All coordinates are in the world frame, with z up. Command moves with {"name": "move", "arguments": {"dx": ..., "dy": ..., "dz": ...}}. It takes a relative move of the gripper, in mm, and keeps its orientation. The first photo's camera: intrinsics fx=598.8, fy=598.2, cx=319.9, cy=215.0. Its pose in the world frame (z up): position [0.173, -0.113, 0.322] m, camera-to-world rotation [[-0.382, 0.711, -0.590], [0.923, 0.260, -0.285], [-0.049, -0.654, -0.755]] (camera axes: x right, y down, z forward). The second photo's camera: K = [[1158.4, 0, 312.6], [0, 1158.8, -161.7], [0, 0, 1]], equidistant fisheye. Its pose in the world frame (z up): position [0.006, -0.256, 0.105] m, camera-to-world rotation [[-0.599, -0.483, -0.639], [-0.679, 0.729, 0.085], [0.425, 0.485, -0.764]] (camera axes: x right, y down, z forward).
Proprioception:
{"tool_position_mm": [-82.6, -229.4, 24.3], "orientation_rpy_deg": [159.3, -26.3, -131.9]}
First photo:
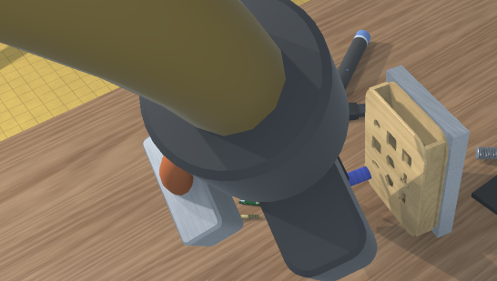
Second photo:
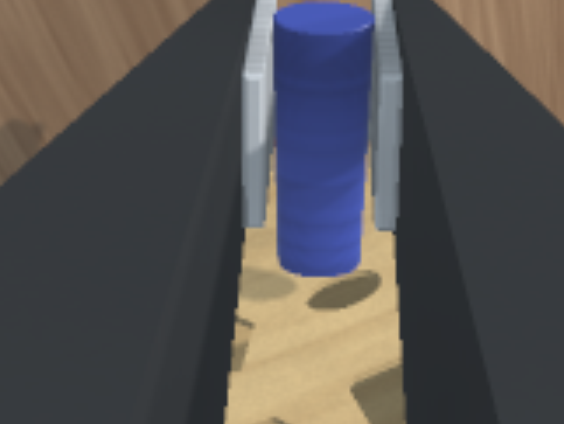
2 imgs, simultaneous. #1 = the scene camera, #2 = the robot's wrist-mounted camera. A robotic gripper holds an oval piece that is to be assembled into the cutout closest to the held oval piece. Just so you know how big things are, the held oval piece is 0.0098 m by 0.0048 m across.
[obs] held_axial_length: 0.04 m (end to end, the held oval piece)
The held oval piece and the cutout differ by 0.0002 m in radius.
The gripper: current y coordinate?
-229.4
